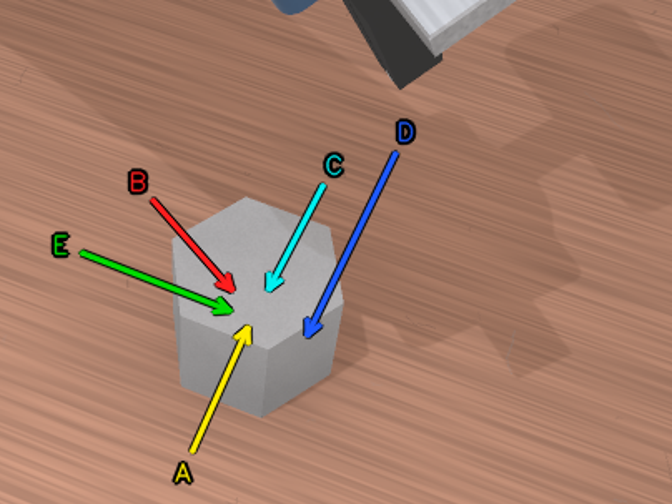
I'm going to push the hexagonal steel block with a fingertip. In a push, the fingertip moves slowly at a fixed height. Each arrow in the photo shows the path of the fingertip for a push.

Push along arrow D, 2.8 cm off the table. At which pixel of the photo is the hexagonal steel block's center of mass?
(253, 308)

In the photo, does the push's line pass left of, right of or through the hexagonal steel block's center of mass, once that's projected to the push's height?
Right of it

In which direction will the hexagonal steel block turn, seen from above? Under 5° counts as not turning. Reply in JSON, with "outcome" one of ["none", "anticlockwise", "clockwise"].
{"outcome": "clockwise"}
